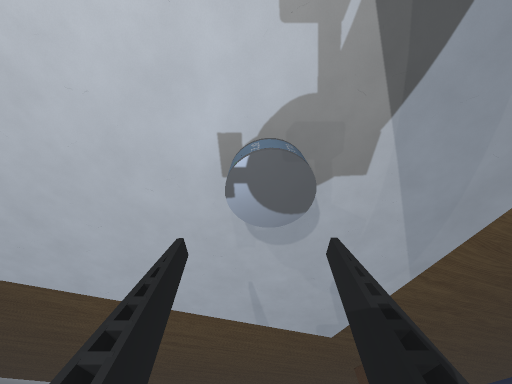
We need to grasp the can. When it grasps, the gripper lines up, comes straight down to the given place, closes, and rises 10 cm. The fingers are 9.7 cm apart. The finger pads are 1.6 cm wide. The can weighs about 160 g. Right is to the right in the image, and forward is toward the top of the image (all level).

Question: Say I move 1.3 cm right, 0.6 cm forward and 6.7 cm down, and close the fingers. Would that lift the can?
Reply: Yes

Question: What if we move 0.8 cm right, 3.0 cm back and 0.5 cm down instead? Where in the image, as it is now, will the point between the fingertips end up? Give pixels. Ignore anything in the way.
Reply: (267, 267)

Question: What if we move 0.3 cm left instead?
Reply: (252, 246)

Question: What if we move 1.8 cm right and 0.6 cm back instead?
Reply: (283, 251)

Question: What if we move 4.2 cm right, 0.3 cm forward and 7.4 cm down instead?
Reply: (298, 187)

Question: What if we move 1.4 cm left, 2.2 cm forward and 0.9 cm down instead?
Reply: (236, 212)

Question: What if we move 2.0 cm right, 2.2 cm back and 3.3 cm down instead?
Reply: (278, 234)

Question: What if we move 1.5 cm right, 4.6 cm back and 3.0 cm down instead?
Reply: (272, 255)

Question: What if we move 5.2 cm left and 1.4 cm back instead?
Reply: (184, 260)
